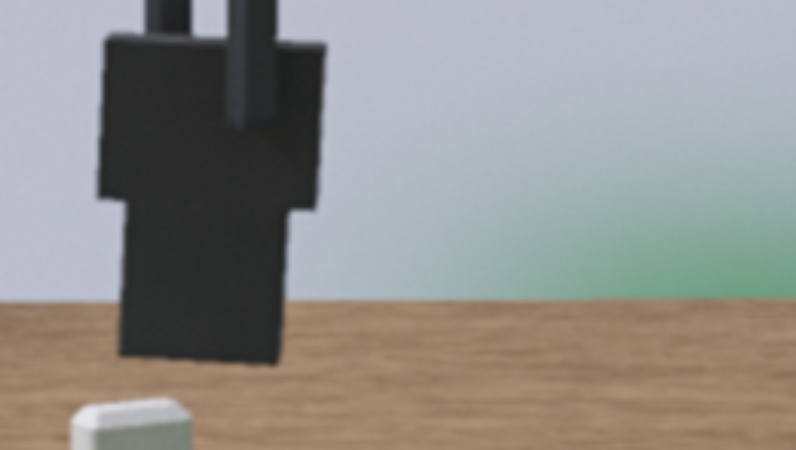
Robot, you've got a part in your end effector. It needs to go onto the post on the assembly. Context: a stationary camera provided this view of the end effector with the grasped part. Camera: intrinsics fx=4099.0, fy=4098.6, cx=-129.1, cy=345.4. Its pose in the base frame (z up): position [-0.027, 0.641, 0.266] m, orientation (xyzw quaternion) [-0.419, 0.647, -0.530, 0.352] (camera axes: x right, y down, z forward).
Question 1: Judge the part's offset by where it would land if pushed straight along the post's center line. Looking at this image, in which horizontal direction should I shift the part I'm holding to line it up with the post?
To the left.
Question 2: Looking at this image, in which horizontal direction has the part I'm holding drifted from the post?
To the right.
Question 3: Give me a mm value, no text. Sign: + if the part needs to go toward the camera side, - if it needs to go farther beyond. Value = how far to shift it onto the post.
32.4
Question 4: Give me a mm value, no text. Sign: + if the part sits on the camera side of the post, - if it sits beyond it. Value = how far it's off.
-32.4
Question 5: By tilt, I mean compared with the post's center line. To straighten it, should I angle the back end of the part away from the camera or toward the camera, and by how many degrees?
Toward the camera, 2.2 degrees
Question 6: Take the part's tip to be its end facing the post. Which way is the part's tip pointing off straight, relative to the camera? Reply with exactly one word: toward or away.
toward
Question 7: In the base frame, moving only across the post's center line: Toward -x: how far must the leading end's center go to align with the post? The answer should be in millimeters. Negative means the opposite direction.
24.1
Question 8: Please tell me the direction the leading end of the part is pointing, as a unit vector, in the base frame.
[-0.01, 0.06, -1.00]
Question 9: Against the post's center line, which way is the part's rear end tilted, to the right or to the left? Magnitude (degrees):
right, 2.7°
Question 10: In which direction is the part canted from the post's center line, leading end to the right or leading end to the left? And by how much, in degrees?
left, 2.7°
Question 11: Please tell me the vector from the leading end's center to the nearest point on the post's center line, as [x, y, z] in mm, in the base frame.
[-24.1, 23.7, 0.0]
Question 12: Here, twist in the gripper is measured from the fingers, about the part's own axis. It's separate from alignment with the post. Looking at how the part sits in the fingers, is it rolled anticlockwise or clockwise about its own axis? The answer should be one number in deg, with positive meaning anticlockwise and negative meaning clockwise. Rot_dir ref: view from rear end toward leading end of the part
-31.5
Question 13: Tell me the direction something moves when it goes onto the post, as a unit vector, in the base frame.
[0.00, 0.00, -1.00]
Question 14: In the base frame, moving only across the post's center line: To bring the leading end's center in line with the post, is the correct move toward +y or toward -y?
+y
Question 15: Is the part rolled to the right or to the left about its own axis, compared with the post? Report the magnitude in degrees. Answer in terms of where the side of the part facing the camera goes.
left, 31.5°
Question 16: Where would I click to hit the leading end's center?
[200, 354]
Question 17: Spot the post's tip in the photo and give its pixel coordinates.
[132, 405]
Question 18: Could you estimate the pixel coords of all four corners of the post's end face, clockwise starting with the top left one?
[83, 406], [166, 397], [181, 403], [98, 412]
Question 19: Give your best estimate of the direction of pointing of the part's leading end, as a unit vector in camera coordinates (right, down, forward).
[-0.04, 0.99, 0.15]
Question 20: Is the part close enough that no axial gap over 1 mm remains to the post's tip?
yes
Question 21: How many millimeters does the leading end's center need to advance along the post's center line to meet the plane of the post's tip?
1.0 mm
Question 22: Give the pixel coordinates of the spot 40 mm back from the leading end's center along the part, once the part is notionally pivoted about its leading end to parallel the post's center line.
[201, 88]
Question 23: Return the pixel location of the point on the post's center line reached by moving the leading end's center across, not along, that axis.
[132, 398]
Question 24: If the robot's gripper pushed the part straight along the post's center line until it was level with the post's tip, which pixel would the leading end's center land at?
[200, 361]
